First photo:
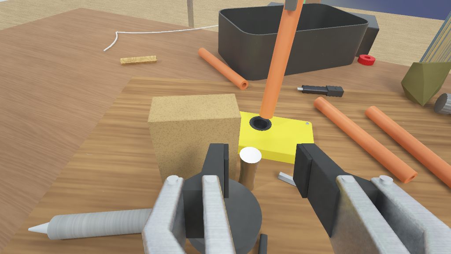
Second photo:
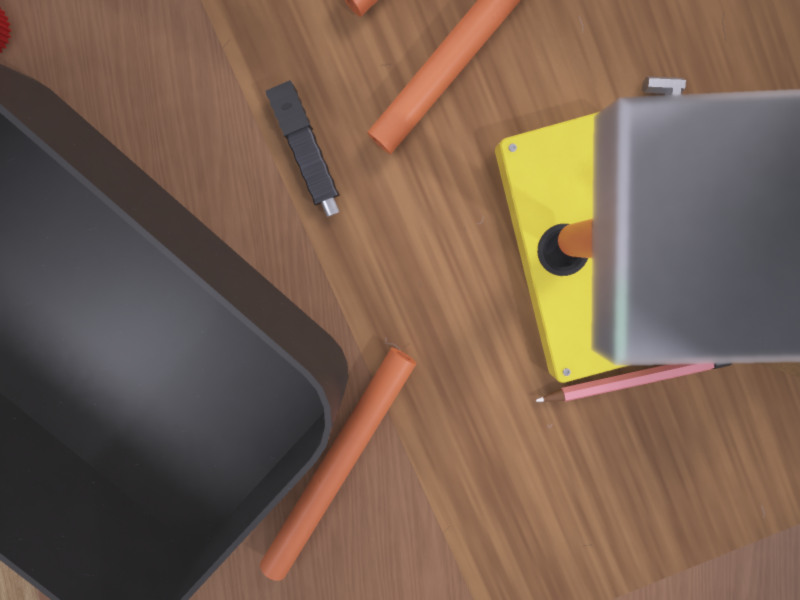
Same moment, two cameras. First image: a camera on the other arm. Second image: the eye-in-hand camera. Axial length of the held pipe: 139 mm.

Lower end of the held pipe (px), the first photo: [266, 115]
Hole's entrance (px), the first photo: [260, 122]
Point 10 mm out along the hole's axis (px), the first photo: [261, 116]
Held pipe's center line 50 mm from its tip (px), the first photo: [276, 73]
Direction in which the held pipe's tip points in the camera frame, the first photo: [-0.12, 0.83, 0.54]
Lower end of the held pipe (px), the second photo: [575, 239]
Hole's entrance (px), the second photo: [564, 250]
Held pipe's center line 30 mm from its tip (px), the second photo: [588, 238]
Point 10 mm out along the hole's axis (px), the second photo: [571, 250]
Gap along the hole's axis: 13.2 mm
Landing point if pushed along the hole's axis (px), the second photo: [565, 239]
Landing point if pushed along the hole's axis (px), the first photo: [264, 124]

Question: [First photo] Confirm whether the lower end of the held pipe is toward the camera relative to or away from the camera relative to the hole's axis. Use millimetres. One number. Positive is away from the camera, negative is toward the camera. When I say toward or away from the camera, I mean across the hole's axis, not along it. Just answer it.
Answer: -1.8

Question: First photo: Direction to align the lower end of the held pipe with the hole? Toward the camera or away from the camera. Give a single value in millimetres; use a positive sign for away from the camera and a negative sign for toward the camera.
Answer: +1.8

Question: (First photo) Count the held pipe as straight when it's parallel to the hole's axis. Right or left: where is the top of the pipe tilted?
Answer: right

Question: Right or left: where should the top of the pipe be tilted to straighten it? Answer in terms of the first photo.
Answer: left

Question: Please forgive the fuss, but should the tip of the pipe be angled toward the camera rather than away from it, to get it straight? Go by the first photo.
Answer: No
